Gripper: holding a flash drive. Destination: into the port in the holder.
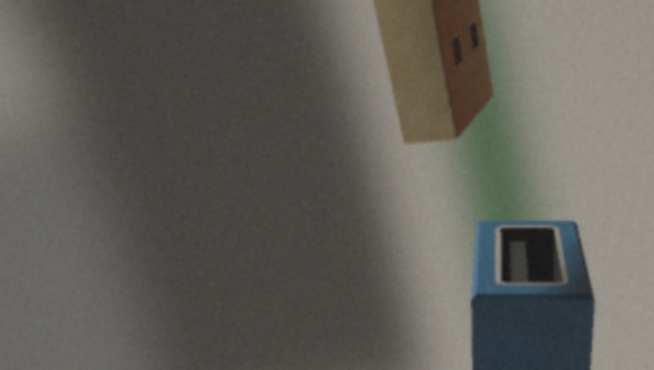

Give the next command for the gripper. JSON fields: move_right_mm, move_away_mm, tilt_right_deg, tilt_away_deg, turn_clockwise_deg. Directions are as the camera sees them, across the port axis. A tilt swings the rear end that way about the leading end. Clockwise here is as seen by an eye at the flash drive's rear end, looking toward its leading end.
{"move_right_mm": 6.3, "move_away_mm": -4.4, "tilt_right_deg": 9, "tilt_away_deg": 1, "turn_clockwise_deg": -13}

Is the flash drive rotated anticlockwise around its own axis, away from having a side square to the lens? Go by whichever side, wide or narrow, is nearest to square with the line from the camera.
no
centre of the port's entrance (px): (529, 253)
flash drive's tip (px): (451, 120)
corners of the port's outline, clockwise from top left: (500, 227), (554, 227), (563, 283), (500, 283)
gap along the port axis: 9.7 mm
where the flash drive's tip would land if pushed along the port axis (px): (454, 234)
